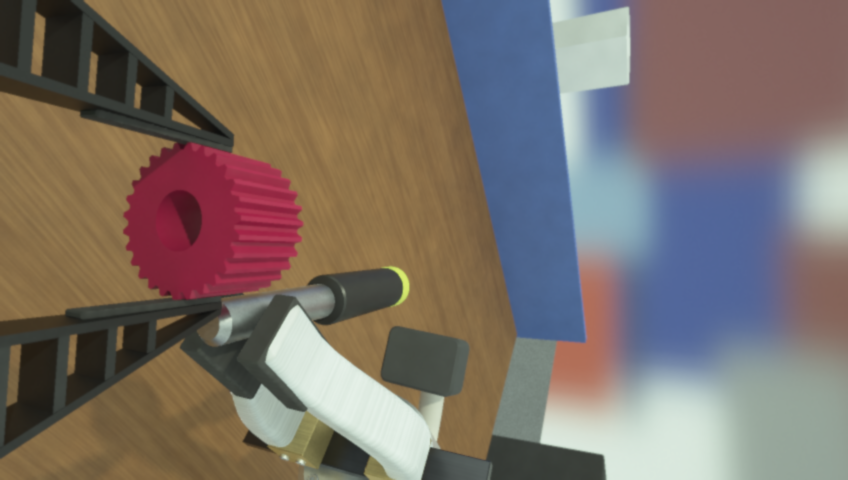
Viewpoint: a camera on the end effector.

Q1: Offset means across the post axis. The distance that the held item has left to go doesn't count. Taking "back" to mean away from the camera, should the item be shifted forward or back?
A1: back
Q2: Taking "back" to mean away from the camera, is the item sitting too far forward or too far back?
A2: too far forward
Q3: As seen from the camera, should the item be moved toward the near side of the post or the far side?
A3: far
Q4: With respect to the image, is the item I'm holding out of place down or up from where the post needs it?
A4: up
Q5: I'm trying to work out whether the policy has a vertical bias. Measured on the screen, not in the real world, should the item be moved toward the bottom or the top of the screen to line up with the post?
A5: Bottom
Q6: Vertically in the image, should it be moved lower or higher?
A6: Lower
